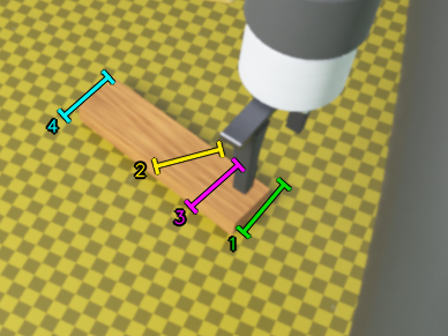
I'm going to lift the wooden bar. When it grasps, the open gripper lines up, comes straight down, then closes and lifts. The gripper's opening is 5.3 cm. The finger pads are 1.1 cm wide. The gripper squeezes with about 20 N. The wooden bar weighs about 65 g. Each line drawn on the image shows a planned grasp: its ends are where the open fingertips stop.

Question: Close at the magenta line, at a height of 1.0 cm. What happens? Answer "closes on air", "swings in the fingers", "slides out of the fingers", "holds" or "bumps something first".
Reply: holds
